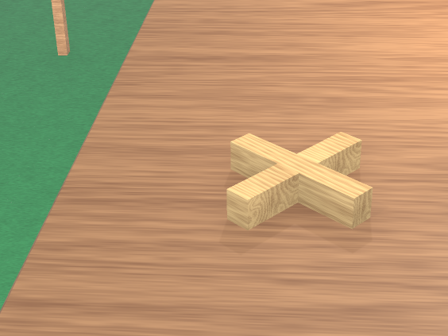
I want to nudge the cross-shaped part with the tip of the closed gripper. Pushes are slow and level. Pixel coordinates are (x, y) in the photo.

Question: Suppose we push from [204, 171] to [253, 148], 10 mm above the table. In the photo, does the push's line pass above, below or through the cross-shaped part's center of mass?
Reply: Above it

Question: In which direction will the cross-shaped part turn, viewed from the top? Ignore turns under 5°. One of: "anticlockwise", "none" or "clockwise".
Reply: clockwise
